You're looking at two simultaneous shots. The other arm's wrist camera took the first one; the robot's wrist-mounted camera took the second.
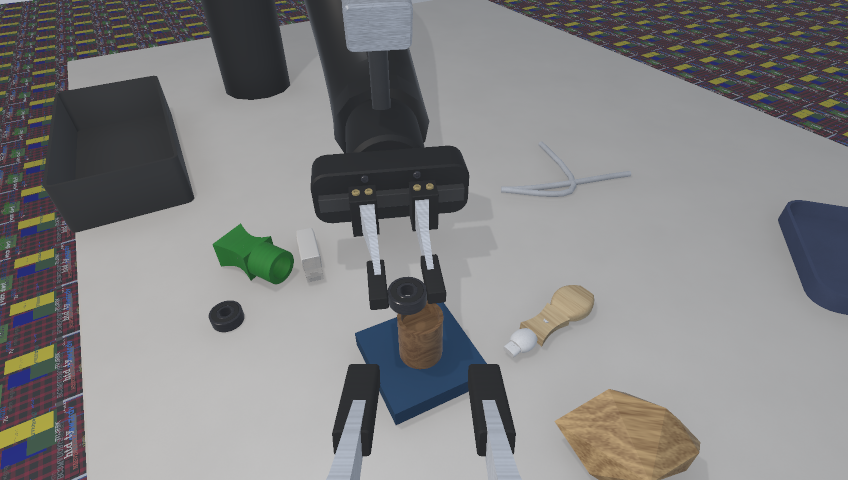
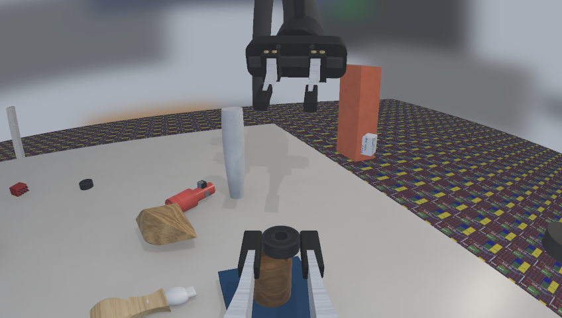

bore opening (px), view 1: (420,316)
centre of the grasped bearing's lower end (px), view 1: (407,300)
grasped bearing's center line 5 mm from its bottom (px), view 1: (407,293)
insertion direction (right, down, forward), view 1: [0.01, 0.76, 0.65]
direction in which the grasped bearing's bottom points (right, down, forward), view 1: [0.01, 0.76, 0.65]
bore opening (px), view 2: (270,256)
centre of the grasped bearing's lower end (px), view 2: (281,247)
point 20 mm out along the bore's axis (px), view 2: (269,228)
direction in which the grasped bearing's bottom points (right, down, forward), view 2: [0.00, 0.93, 0.35]
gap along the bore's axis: 9.8 mm
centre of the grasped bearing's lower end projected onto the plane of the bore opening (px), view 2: (281,260)
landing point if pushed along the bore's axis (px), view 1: (408,312)

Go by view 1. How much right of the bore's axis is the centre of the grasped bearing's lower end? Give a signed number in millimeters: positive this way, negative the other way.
-6.5

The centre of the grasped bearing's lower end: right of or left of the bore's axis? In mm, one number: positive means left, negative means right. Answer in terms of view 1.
6.5

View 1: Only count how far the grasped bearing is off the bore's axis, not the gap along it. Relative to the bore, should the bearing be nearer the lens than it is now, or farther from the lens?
Nearer

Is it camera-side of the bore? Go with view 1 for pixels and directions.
No.
